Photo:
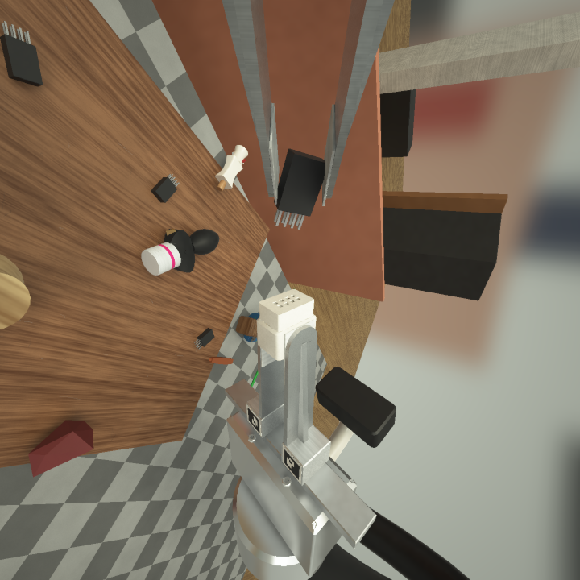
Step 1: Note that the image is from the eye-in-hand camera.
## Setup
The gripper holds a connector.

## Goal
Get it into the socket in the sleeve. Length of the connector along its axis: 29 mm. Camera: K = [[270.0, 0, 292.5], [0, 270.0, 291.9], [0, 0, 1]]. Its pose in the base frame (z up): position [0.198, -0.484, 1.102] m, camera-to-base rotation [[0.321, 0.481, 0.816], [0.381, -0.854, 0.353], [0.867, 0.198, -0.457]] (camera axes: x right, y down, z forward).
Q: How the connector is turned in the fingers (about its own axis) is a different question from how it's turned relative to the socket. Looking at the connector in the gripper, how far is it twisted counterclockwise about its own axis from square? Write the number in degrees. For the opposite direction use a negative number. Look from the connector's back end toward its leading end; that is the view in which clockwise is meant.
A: +17.8
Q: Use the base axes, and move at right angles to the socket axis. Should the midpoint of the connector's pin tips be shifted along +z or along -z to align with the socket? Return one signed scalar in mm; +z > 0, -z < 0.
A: +7.8
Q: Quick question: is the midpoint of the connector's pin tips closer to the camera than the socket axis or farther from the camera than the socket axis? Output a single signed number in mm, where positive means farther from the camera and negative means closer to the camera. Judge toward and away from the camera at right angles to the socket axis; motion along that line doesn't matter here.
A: +14.4
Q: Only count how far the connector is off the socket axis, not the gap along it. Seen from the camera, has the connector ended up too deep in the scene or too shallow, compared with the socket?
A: Too deep
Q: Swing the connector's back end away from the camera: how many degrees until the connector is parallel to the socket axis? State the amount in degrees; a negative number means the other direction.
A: +10.0
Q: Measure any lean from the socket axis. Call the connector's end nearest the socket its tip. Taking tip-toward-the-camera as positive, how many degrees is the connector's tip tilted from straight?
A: -10.0 degrees
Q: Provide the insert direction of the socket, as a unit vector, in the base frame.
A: [0.79, -0.61, -0.05]
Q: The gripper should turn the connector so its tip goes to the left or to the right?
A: So the tip goes to the right.
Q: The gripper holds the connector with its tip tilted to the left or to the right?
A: The tip is tilted to the left.
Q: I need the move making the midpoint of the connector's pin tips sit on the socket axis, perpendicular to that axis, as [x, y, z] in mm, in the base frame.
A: [-7.1, -9.9, 7.8]
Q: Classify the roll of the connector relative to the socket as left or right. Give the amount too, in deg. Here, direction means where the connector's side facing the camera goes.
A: Left, 23.7°
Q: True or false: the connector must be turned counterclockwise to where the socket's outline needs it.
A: True
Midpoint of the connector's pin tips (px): [286, 225]
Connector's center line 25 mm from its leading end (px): [305, 168]
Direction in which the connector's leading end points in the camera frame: [-0.31, 0.76, 0.57]
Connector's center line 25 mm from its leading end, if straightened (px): [287, 163]
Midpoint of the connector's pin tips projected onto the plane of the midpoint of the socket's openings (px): [286, 286]
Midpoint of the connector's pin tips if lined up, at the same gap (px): [287, 233]
